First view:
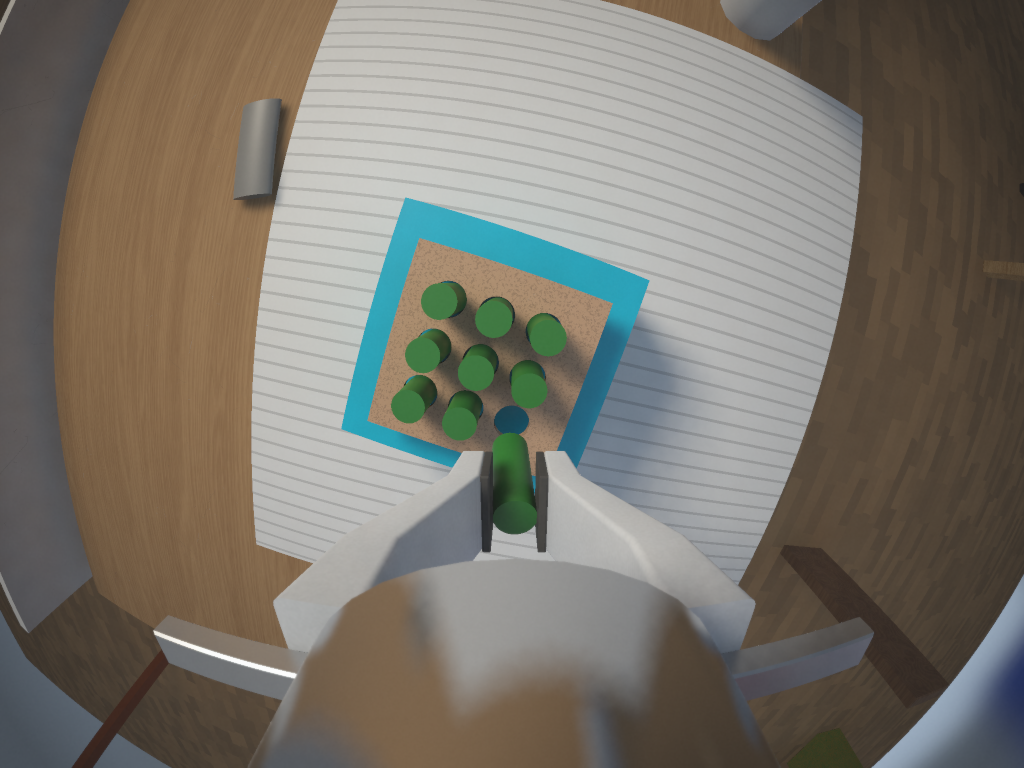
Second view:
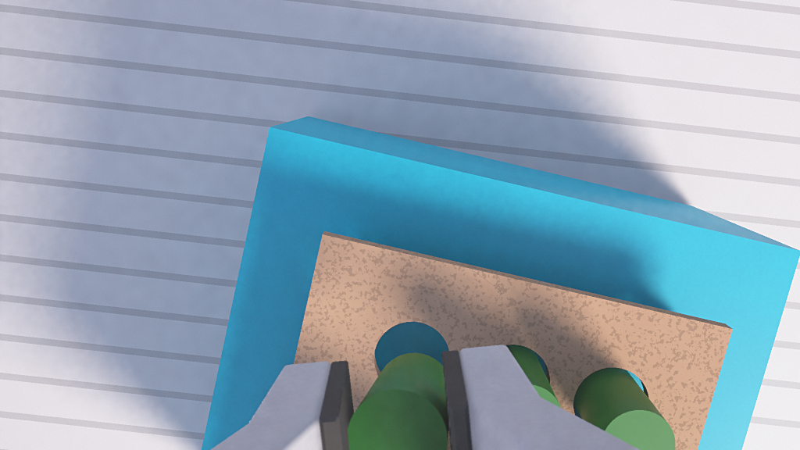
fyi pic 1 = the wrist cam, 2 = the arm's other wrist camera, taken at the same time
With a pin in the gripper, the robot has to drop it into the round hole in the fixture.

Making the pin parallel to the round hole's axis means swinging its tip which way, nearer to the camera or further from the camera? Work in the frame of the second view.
Nearer

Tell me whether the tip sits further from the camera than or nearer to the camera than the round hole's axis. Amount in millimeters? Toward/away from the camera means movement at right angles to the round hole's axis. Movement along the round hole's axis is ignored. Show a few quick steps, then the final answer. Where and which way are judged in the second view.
The second view: tip at (414, 391), round hole at (411, 358)
The first view: tip at (509, 448), round hole at (511, 422)
Let g be the gap along the axis, d the offset away from the second view's camera, and s the offset to the right in the second view
s ≈ 0.3 mm
In the second view it looks 5.4 mm out along the axis: 0.28 g + 0.96 d = 5.4
In the first view it looks 9.4 mm out along the axis: 0.31 g - 0.95 d - 0.06 s = 9.4
Solving: g = 25.1 mm, d = -1.7 mm
=> 1.7 mm nearer

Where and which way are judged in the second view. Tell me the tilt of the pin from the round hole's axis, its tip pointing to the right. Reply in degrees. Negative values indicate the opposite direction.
3
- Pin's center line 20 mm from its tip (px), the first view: (512, 479)
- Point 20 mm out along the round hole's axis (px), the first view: (511, 439)
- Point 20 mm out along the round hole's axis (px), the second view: (412, 391)
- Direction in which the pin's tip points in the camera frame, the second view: [0.07, 0.02, 1.00]
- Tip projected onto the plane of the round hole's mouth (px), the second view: (413, 350)
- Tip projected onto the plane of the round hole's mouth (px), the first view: (510, 426)
